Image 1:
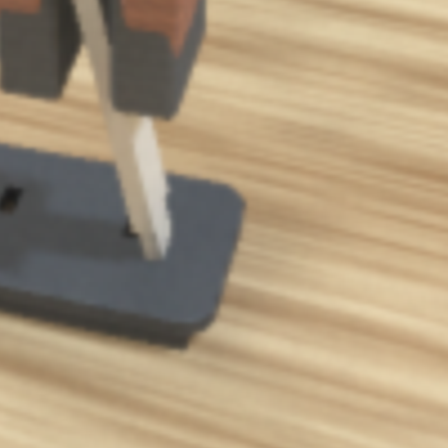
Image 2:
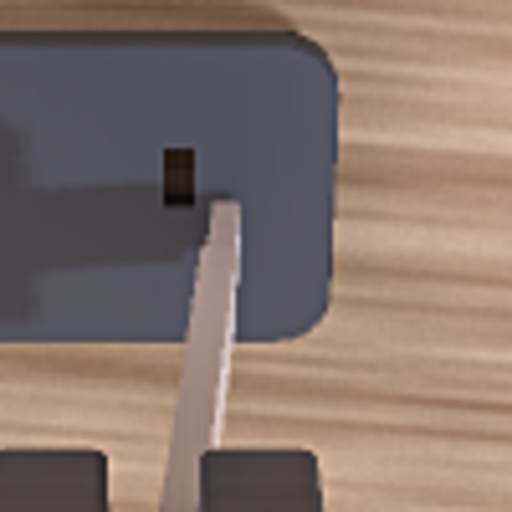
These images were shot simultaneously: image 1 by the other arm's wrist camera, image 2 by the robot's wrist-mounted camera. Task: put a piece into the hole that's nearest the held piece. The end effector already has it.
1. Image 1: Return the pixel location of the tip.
(158, 244)
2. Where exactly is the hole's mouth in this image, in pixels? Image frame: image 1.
(135, 223)
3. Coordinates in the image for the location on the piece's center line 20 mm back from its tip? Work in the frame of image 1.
(135, 150)
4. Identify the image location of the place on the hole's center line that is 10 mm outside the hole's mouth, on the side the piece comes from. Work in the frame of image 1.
(136, 170)
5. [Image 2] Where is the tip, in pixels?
(227, 225)
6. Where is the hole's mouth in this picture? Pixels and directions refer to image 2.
(179, 177)
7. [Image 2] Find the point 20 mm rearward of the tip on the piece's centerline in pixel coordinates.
(203, 390)
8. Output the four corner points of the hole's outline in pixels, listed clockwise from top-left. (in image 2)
(165, 147), (195, 147), (194, 206), (164, 206)
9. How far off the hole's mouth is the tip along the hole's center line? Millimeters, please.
0.9 mm
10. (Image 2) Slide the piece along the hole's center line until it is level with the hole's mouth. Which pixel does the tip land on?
(226, 220)
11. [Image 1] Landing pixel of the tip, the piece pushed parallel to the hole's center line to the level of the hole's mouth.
(158, 249)
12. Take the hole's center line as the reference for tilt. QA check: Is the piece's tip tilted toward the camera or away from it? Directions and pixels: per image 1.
The tip is tilted 9° away from the camera.
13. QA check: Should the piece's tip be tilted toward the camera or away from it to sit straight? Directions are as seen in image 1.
The tip should be tilted 9° toward the camera.
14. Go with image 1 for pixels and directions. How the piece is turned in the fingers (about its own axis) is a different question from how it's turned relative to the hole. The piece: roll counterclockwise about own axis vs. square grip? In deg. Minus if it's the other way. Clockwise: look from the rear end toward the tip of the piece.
+1
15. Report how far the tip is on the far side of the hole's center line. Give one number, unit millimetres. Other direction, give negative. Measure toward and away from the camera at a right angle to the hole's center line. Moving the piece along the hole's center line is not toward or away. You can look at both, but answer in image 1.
-5.5
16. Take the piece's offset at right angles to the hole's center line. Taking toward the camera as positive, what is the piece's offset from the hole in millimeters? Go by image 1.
5.5 mm
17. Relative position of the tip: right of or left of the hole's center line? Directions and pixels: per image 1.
right
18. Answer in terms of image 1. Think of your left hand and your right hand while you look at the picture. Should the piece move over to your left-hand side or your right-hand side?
It should move over to the left-hand side.
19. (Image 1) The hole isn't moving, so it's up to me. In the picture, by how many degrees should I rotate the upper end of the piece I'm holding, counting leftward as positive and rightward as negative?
-10°
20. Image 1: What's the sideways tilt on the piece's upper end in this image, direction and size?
Left, 10°
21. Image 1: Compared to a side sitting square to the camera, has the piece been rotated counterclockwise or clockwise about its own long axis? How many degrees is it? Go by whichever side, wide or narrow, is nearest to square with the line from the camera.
Unclear from this view: probably between 56 degrees clockwise and 15 degrees clockwise. I'd look again from closer, or from another side.
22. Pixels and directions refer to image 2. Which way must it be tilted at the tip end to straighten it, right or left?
left
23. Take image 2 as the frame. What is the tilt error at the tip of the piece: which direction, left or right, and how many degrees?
Right, 8°
